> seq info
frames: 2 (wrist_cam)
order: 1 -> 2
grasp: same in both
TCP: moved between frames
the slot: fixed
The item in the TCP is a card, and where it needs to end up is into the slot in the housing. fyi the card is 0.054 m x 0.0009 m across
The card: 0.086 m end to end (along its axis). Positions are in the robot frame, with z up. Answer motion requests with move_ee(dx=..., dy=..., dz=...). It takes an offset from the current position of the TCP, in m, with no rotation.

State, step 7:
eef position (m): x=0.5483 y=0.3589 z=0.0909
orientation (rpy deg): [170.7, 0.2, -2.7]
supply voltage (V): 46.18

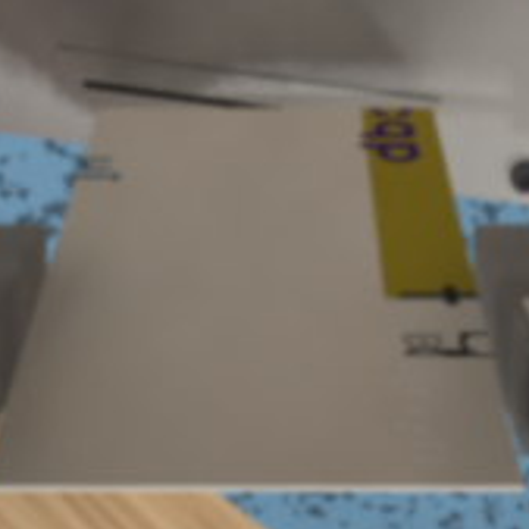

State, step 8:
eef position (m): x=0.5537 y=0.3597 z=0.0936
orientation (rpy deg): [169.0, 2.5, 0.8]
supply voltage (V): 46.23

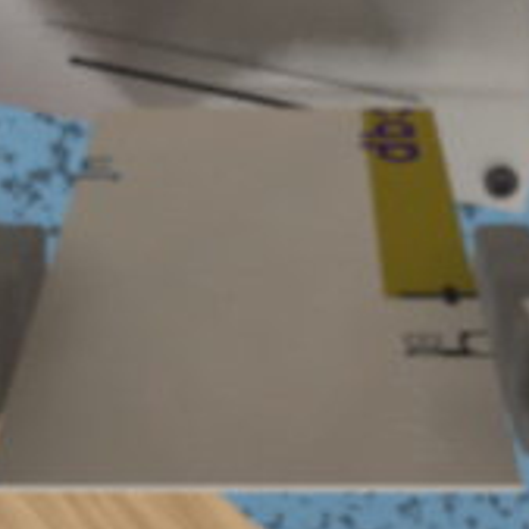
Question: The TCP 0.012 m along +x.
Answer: move_ee(dx=0.0120, dy=0.0000, dz=0.0000)
